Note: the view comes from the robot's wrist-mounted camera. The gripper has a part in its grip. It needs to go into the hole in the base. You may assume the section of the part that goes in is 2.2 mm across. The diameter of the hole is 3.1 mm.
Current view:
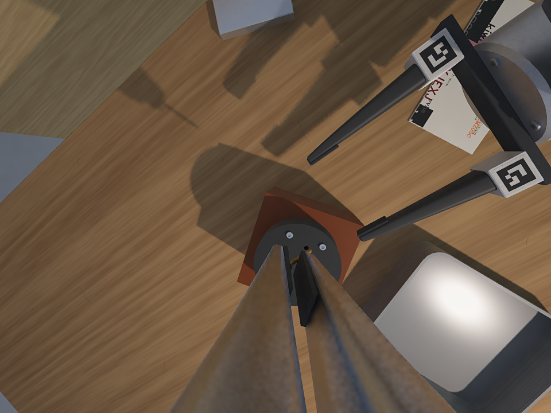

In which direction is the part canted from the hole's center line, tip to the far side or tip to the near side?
far side

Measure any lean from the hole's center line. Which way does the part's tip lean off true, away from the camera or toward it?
Away

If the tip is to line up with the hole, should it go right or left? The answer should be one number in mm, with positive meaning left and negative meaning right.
3

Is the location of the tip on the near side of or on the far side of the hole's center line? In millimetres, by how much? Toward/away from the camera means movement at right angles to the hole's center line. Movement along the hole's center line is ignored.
near side, 8 mm

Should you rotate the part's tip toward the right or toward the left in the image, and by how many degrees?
Toward the left, 18.3°
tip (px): (311, 250)
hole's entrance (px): (306, 248)
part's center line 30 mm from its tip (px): (291, 262)
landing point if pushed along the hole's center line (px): (310, 236)
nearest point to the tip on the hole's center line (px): (306, 262)
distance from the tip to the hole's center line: 9 mm
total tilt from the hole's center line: 19.7 deg
